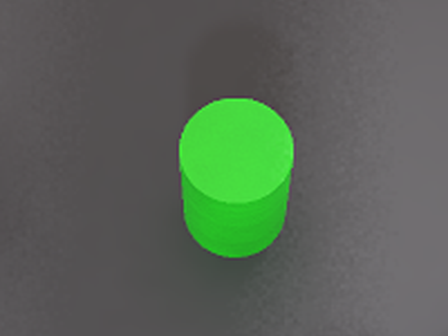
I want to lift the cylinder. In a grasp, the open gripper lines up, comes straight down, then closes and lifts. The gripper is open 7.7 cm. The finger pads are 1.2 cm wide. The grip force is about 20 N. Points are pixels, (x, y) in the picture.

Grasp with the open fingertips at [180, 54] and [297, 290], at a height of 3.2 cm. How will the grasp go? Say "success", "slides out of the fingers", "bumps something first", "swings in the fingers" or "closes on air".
success
